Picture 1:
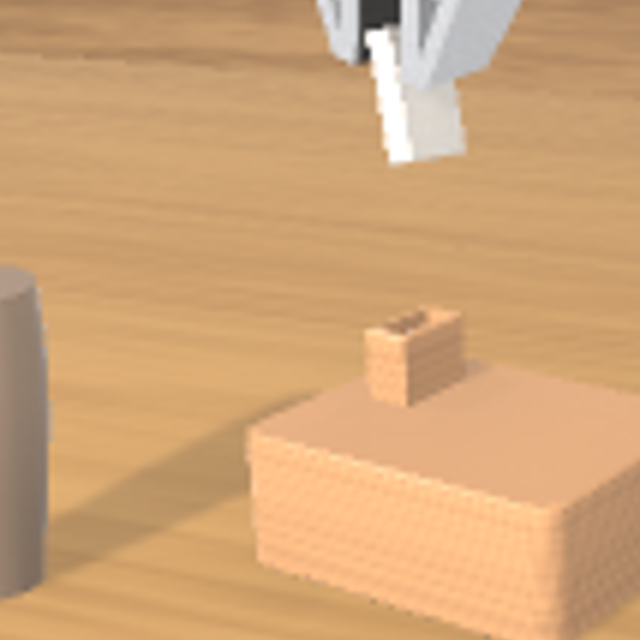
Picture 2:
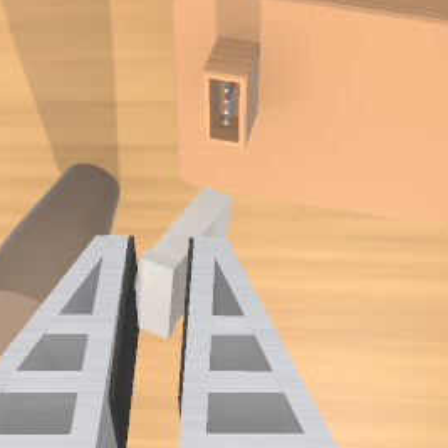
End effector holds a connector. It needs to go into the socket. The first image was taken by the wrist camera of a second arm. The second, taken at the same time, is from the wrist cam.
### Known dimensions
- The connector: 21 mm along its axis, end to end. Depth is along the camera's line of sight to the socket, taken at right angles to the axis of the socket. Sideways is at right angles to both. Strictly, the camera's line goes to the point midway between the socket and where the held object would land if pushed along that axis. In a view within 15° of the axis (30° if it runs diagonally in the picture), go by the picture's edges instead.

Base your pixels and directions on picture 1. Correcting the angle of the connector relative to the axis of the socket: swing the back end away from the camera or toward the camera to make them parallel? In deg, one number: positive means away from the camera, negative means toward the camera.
-11

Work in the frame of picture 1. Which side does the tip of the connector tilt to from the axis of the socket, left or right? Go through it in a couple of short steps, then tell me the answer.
Tip at [428, 158]
10 mm back along its center line: [418, 97]
If it were straight, that would be at [425, 97]
The difference has a component of 7.1 px left
At about 6.21 px/mm, that's 7.1 / 6.21 = 1.1 mm
Its back end leans asin(1.1 / 10) = 6° that way, so its tip points right
=> right

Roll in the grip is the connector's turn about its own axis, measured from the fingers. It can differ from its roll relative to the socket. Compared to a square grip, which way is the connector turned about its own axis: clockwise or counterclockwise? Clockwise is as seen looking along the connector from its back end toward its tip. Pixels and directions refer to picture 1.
clockwise

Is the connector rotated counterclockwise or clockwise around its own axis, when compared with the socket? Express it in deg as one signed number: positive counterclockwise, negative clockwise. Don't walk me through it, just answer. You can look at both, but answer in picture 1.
-4

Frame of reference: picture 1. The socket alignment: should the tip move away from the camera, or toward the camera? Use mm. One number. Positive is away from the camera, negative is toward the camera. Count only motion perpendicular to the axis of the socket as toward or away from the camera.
4.0

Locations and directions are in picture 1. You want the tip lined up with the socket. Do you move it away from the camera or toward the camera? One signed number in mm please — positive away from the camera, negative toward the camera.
4.0

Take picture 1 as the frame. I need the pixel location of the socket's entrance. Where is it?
[415, 320]

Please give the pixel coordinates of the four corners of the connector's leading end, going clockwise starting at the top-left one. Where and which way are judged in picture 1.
[389, 164], [444, 155], [466, 152], [411, 161]

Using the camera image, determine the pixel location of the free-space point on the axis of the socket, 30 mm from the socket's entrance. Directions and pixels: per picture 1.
[406, 148]

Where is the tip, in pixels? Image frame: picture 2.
[215, 221]

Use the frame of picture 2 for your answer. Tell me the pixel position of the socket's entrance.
[224, 111]

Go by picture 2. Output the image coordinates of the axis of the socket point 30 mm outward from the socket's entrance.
[183, 215]

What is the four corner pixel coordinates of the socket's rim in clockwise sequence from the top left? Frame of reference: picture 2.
[209, 78], [239, 83], [238, 142], [209, 138]

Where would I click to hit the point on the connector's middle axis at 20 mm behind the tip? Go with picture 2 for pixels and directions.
[157, 295]

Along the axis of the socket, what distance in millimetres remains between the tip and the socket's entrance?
29.1 mm

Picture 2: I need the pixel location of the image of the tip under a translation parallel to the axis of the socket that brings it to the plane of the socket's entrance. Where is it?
[251, 119]

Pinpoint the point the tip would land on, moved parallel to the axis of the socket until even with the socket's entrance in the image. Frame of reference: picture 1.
[436, 327]

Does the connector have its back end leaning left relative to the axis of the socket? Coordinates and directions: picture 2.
yes
